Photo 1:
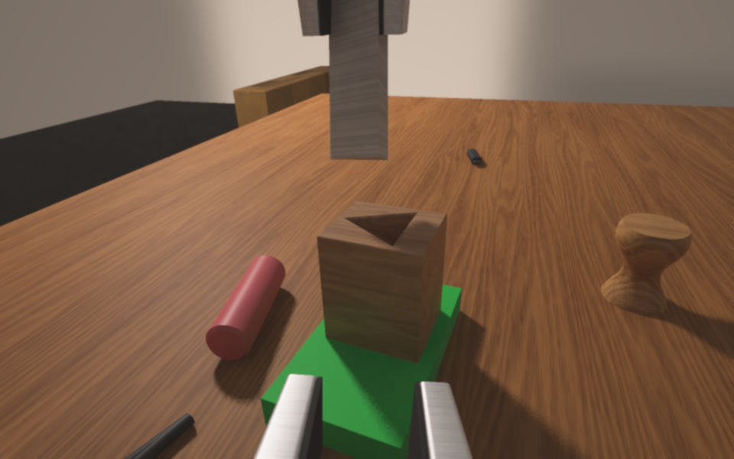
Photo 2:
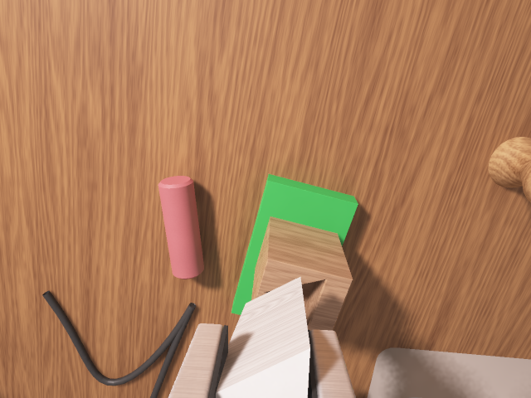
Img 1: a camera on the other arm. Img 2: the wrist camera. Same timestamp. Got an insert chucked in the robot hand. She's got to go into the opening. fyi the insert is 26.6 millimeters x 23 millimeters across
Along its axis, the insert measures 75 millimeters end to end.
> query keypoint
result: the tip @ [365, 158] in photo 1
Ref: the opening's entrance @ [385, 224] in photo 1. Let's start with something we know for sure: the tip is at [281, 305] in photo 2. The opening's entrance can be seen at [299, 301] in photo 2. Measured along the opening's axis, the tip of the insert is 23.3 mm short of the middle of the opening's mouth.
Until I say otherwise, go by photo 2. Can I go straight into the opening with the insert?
No. Swing the insert's tail end 20.7° away from the viewer, pivoting on its tip. Roll it 12.5° clockwise, as seen from its tail end. Shift the insert 8.6 mm to the right and 15.0 mm away from the viewer. Then push it straight in.
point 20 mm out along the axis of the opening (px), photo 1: [384, 178]
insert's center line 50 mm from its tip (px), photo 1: [365, 34]
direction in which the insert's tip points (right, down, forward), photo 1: [0.01, 0.99, 0.11]
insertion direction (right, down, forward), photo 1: [0.02, 0.89, 0.45]
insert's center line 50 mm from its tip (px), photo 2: [276, 356]
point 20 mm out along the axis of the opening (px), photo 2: [301, 328]
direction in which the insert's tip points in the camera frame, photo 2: [0.07, 0.00, 1.00]
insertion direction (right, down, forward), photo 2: [0.04, -0.35, 0.93]
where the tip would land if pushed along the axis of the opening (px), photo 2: [280, 276]
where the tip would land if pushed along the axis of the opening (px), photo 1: [367, 209]
